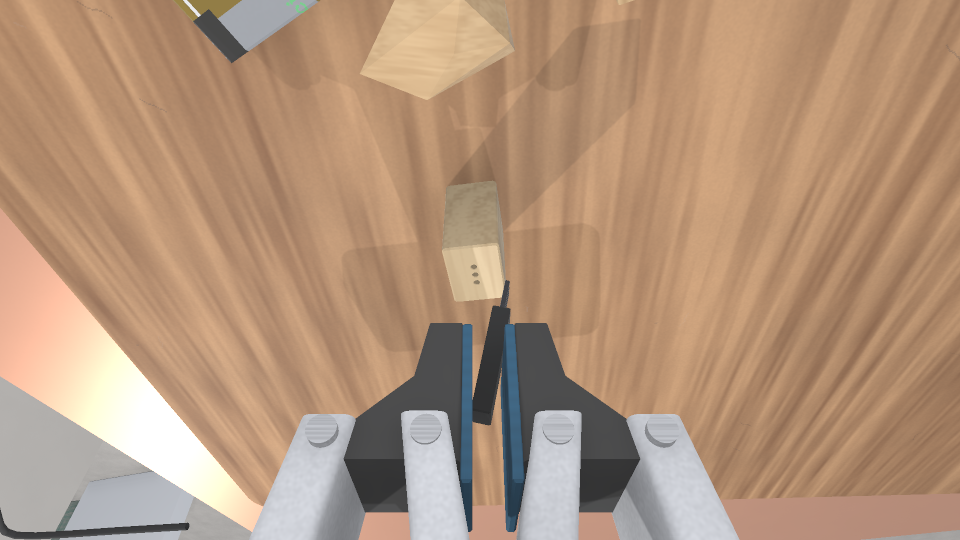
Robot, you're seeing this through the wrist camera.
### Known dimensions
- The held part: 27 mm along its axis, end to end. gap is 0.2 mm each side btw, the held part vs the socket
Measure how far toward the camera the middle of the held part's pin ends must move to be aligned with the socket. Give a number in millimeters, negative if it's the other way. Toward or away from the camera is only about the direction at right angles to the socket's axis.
-7.5

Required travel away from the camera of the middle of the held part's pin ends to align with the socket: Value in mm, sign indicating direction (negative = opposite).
7.5

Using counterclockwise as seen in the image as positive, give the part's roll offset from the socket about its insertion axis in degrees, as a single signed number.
-8

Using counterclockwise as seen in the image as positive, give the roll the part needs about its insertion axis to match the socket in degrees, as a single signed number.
8

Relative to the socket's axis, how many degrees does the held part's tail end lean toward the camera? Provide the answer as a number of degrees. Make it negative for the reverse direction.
-15

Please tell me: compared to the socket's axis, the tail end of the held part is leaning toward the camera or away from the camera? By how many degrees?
away, 15 degrees

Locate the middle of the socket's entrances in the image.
(475, 275)

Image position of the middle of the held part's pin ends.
(507, 287)

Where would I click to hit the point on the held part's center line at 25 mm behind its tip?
(483, 406)

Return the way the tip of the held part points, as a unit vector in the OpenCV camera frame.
[0.21, -0.84, 0.50]

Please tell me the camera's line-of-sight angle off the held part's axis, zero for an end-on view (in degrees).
62 degrees

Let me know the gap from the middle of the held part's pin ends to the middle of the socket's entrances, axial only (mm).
11.2 mm

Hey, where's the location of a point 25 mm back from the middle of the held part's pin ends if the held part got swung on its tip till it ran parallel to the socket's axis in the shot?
(513, 393)
